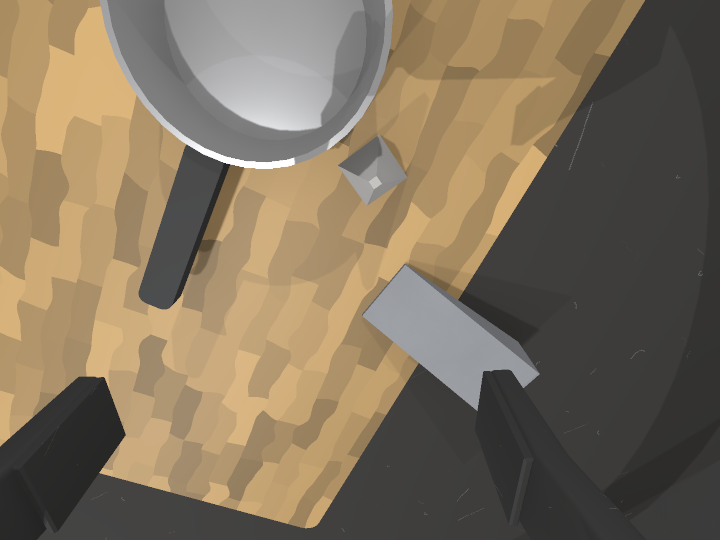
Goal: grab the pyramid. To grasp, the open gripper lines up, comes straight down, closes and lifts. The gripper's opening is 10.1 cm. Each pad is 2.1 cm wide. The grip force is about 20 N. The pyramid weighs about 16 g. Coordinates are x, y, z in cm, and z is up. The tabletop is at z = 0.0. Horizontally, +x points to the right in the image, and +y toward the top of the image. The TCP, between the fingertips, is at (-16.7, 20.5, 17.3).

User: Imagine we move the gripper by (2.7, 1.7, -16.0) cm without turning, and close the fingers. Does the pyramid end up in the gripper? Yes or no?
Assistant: No
